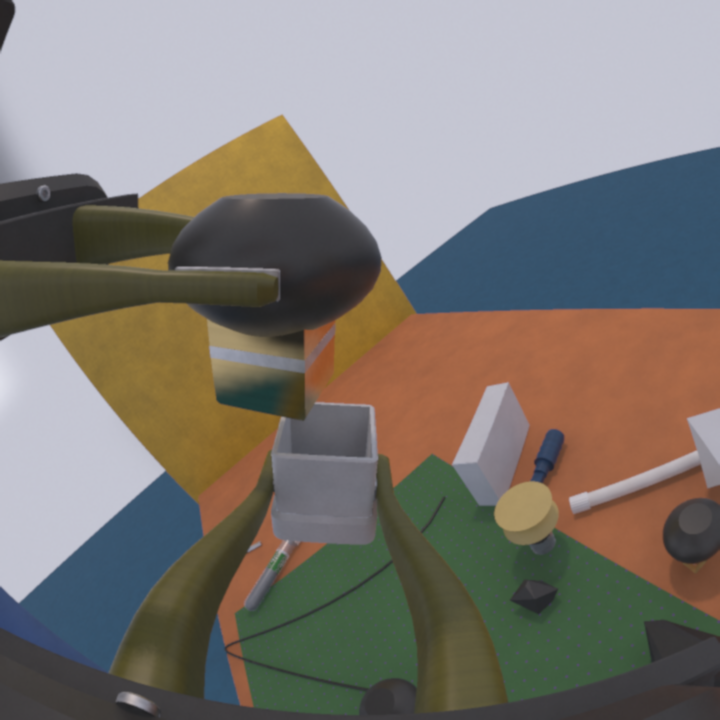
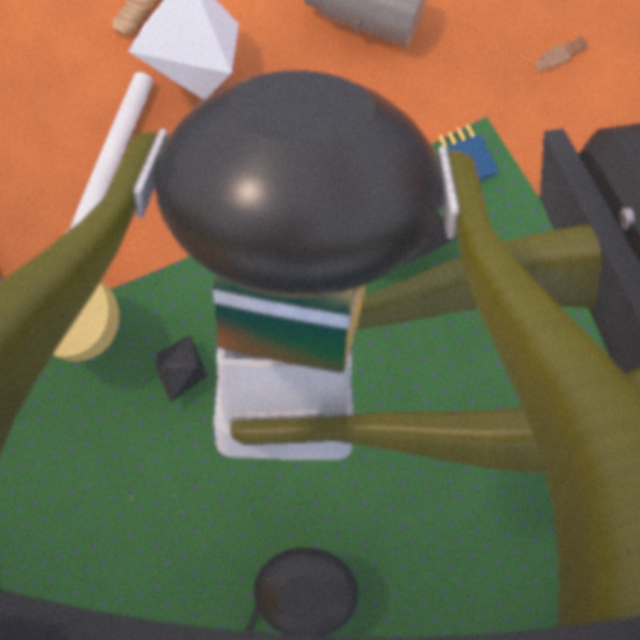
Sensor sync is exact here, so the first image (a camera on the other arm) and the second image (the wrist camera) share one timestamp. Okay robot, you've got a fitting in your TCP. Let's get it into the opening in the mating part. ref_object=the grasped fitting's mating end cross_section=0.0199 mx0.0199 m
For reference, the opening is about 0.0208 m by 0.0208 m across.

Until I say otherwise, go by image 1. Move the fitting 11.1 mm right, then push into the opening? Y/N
No. Twist the fitting 13.1° counterclockwise, as seen from its tail end. Then make that move, and guide it straight in.
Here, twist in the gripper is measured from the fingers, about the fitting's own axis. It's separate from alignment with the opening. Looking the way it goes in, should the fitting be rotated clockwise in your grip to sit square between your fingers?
No
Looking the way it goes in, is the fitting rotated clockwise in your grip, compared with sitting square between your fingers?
Yes
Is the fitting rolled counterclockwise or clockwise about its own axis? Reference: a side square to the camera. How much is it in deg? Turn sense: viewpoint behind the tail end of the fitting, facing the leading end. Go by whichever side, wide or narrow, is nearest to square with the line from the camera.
Clockwise, 24.2°
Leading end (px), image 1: (278, 390)
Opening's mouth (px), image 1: (327, 427)
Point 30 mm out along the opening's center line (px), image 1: (330, 306)
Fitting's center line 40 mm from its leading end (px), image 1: (274, 203)
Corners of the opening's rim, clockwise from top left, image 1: (289, 402), (369, 406), (372, 457), (276, 452)
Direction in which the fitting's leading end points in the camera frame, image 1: [-0.05, 0.90, 0.43]
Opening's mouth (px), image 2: (285, 319)
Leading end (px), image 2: (295, 321)
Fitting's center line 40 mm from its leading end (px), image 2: (301, 113)
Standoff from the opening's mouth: 10.6 mm
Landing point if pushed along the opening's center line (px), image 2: (294, 363)
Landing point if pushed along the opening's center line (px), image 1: (279, 429)
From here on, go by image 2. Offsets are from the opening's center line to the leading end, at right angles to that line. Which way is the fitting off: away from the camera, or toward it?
toward
